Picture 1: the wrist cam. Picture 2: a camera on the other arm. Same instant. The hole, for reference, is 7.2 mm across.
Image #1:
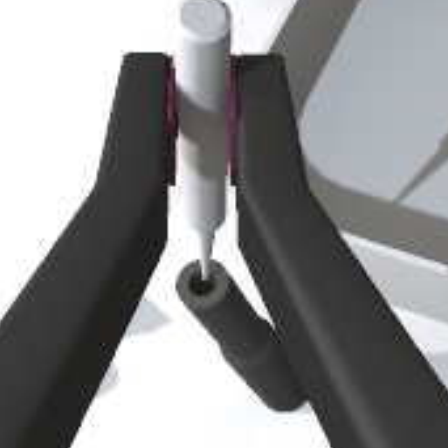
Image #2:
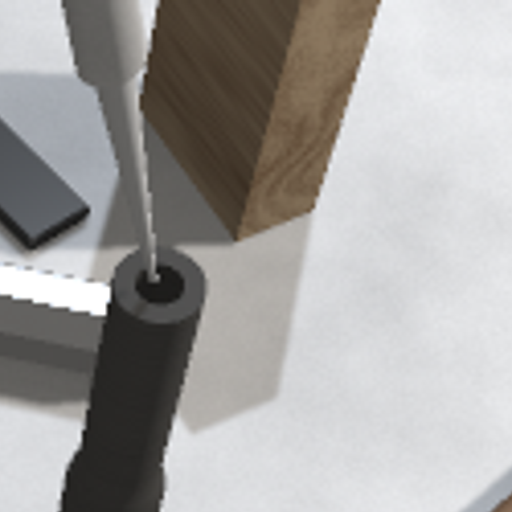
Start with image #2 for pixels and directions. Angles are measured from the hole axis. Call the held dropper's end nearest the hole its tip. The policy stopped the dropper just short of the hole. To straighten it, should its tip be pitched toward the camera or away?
Its tip should be pitched toward the camera.
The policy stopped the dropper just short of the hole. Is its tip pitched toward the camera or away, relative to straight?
Its tip is pitched away from the camera.
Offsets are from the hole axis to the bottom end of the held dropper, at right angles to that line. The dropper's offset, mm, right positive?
-1.0 mm
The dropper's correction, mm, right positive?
1.0 mm
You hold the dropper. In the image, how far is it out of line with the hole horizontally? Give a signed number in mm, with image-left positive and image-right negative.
+1.0 mm
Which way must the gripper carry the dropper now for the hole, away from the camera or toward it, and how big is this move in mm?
Away from the camera, 1.2 mm.
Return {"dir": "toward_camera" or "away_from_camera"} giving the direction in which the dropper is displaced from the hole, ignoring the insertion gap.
{"dir": "toward_camera"}
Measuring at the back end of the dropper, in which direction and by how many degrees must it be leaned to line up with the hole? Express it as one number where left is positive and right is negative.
-15°
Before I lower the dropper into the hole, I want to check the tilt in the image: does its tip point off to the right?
Yes
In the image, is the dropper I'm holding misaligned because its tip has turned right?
Yes
